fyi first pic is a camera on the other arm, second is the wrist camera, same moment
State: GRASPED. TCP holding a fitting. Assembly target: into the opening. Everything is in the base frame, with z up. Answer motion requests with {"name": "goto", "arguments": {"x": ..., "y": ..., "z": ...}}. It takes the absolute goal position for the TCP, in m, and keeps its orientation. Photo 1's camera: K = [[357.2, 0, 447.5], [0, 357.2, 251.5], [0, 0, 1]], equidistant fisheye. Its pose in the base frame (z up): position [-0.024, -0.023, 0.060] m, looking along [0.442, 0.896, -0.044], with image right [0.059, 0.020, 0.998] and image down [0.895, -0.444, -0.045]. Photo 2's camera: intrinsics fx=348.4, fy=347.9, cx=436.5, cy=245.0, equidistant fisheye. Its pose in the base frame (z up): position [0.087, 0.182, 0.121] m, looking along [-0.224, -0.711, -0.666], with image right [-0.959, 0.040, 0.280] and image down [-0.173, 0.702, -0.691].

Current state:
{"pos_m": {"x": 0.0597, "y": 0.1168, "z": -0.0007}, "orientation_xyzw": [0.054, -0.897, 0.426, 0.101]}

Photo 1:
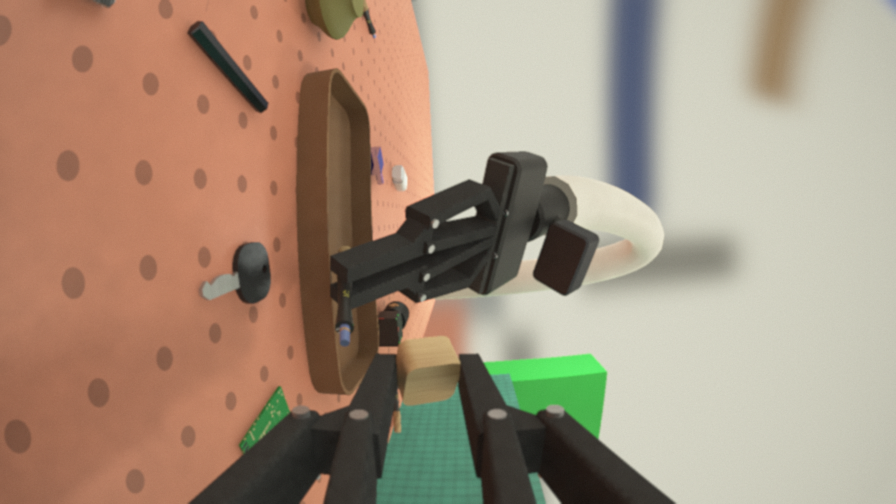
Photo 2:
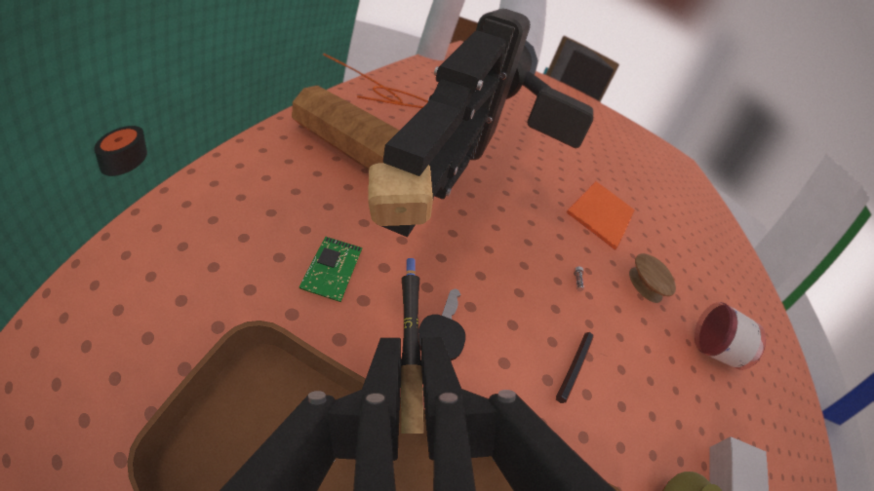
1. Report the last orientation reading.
[0.054, -0.897, 0.426, 0.101]
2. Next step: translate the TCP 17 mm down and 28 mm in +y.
{"name": "goto", "arguments": {"x": 0.0597, "y": 0.1448, "z": -0.0177}}
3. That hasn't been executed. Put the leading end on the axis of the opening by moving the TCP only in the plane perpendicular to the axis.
{"name": "goto", "arguments": {"x": 0.0699, "y": 0.1289, "z": 0.0283}}
